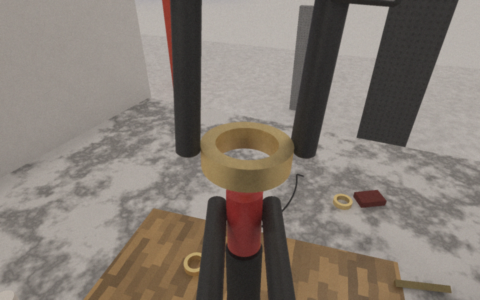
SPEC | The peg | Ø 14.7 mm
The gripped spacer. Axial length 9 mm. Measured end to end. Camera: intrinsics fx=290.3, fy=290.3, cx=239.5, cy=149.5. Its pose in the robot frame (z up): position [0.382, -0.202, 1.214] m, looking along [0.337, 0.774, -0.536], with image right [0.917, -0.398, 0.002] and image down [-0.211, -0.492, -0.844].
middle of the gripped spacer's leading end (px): (246, 164)
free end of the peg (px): (244, 187)
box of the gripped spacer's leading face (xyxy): [201, 142, 290, 193]
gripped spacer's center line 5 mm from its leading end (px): (246, 152)
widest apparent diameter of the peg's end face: 27 px
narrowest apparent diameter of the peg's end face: 16 px
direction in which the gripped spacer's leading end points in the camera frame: [-0.03, 0.85, 0.53]
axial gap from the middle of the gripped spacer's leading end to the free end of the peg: 12.6 mm
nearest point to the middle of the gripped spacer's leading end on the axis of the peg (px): (244, 158)
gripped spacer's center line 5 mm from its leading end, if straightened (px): (246, 152)
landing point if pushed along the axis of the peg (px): (245, 192)

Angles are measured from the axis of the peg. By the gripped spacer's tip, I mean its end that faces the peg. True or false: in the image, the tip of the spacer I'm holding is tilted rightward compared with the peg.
False

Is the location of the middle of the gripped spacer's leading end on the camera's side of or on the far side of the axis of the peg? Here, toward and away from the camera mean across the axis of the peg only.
camera's side

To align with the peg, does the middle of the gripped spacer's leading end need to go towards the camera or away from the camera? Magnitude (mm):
away, 3.8 mm

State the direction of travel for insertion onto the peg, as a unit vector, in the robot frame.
[-0.03, -0.07, -1.00]

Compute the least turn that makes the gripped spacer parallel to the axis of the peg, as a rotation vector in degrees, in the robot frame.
[-4, 0, 0]

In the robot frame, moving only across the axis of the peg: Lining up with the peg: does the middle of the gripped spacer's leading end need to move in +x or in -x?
+x

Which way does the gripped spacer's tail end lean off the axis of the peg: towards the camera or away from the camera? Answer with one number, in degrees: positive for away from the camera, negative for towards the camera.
-3

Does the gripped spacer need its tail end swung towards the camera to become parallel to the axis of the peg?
no
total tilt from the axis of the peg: 4°
